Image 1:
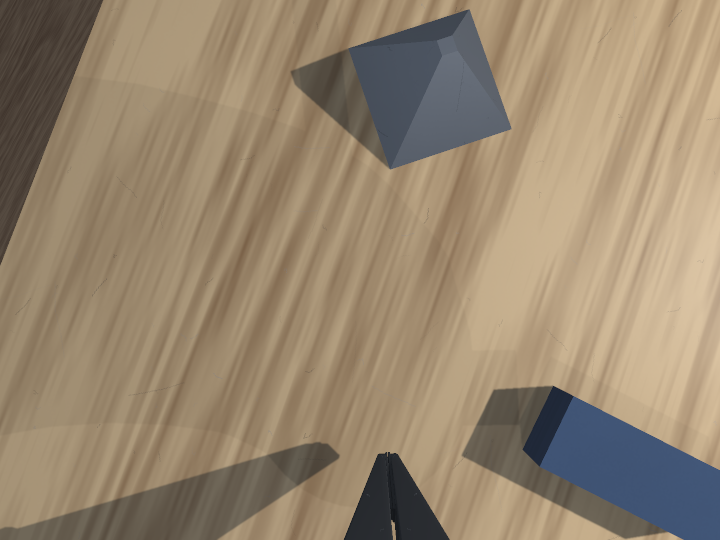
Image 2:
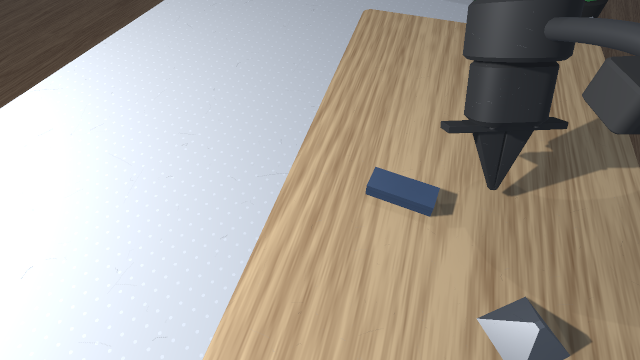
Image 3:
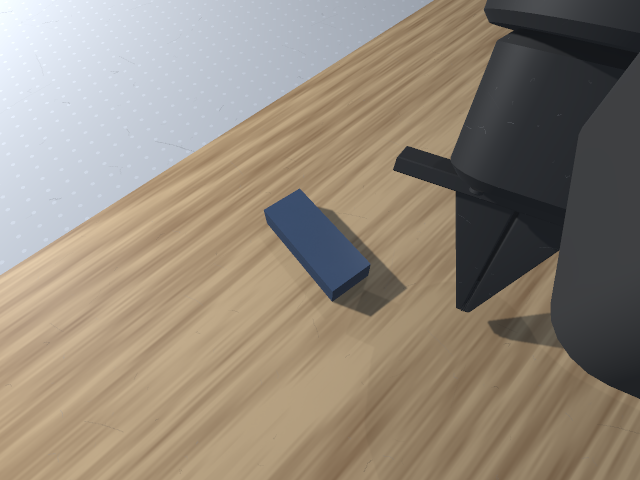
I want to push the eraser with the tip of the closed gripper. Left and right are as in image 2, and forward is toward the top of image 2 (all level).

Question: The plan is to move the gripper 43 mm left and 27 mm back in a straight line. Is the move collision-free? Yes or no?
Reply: Yes
